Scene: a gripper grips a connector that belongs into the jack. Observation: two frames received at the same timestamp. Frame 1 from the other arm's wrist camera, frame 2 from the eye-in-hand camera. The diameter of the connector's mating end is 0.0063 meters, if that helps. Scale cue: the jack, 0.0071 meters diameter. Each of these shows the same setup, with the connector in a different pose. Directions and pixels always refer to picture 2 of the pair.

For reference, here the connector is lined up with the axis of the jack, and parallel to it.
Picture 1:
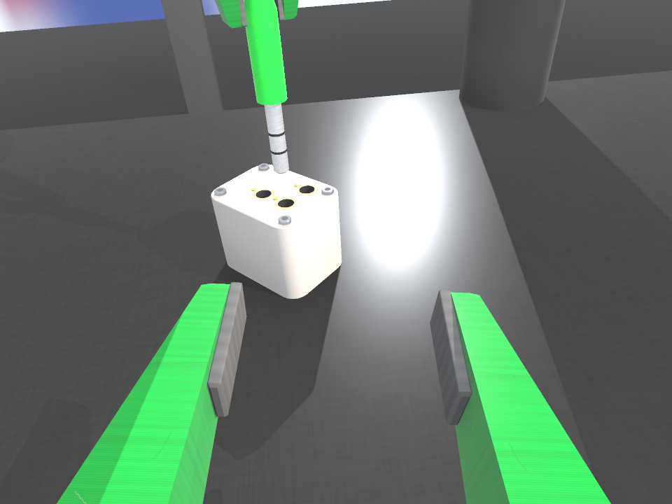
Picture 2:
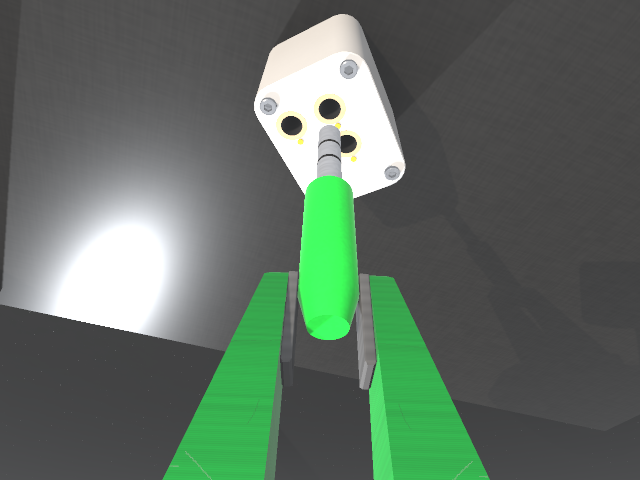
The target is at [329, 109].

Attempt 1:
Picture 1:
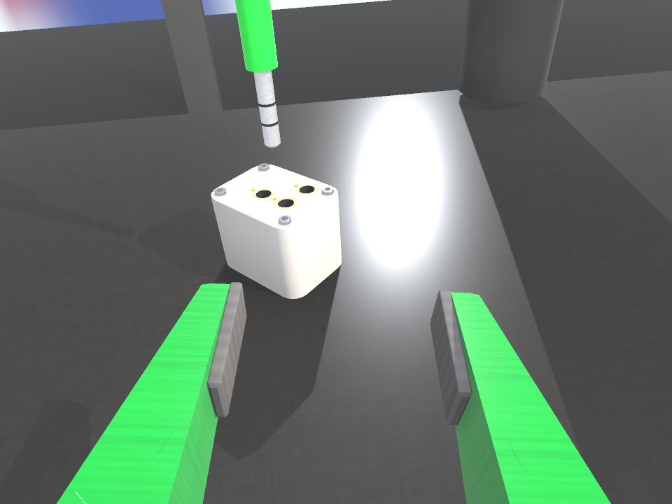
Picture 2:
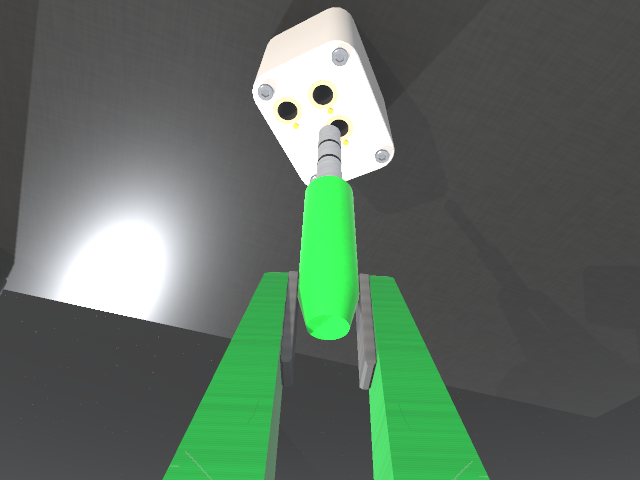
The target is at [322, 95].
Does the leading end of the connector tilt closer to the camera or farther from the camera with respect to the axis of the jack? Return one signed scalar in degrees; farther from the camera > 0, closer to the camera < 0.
0

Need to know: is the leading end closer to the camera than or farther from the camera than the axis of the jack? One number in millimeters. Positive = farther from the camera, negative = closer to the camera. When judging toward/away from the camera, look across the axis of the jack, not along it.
-0.9
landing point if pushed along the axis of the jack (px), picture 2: [329, 92]

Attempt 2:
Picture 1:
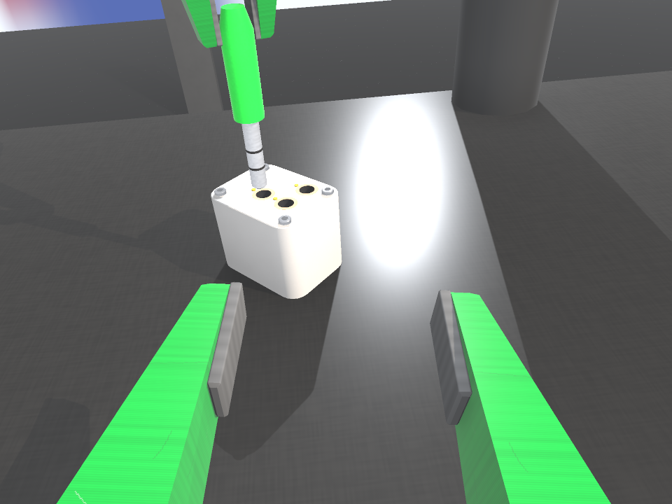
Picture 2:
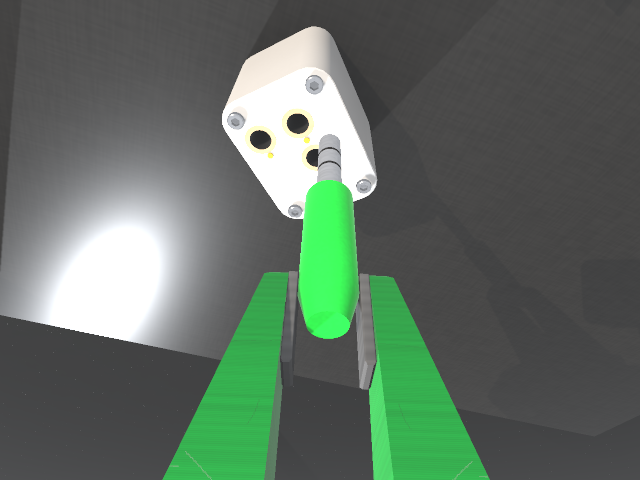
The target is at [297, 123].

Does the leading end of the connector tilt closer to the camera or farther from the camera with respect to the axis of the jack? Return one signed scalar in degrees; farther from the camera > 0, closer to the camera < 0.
3

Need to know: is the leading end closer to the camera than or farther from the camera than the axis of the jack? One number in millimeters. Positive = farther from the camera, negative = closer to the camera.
-0.8
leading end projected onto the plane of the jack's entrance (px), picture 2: [329, 123]

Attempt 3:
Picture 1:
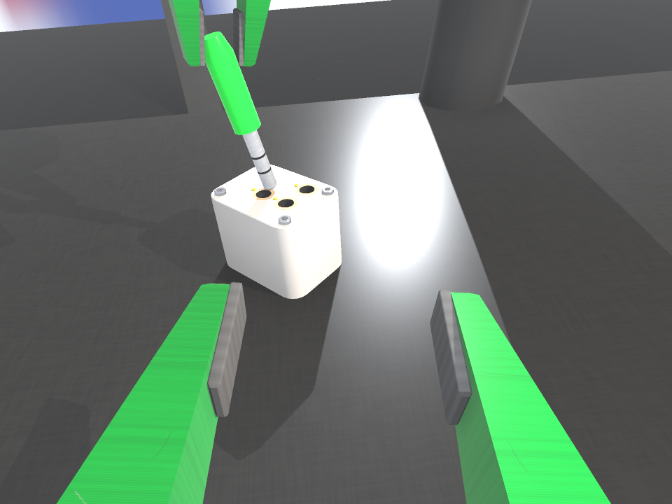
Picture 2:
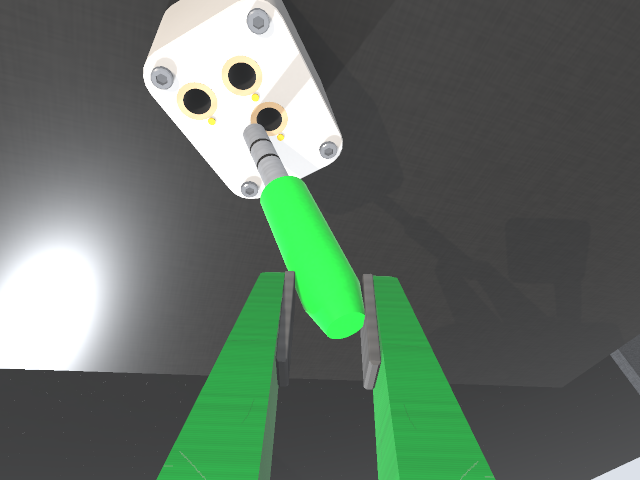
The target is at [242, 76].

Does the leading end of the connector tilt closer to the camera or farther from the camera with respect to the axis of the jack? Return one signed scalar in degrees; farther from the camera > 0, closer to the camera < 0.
-1

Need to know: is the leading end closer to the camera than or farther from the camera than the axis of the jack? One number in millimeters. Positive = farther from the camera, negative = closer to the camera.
15.4
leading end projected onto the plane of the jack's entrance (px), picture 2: [253, 130]

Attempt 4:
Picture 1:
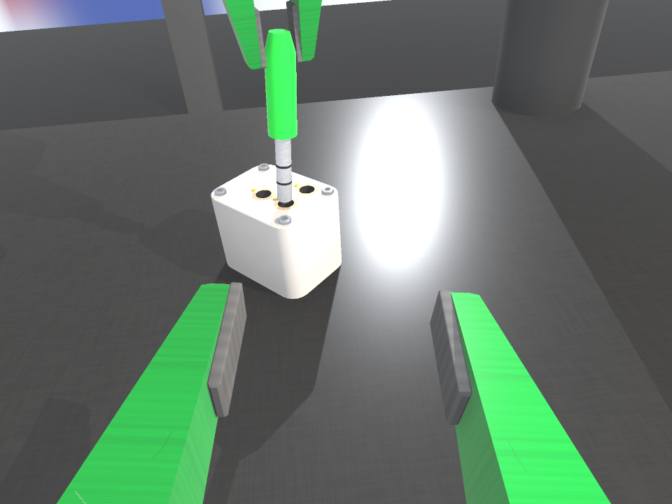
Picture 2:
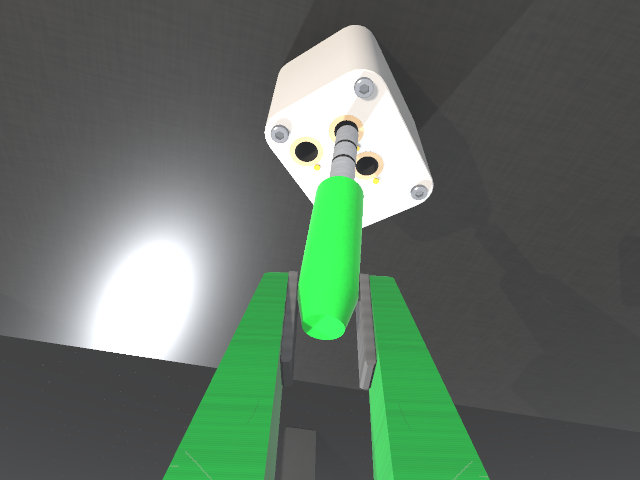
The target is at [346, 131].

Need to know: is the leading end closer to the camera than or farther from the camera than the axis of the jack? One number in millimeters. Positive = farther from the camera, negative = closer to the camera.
0.0
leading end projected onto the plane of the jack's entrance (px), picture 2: [347, 131]

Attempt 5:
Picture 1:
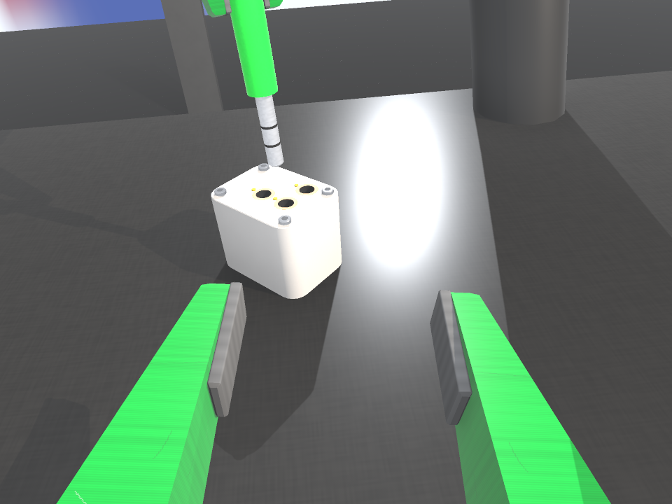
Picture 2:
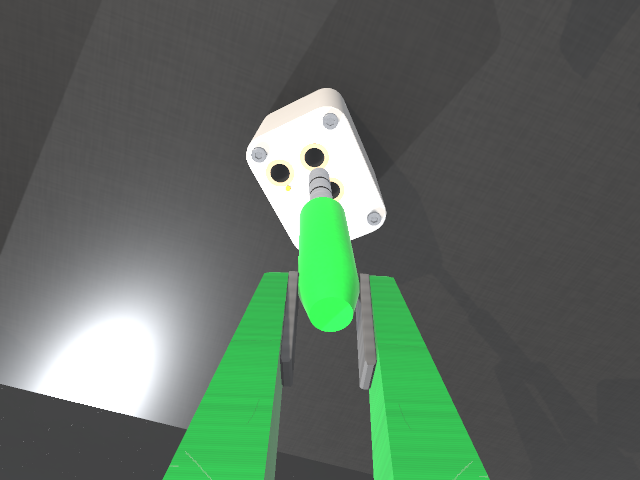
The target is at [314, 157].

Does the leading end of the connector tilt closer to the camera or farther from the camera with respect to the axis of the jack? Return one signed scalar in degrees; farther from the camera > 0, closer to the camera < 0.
0

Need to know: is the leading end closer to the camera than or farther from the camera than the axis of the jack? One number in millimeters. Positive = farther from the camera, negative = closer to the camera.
-0.2
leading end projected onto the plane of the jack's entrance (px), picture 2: [319, 157]
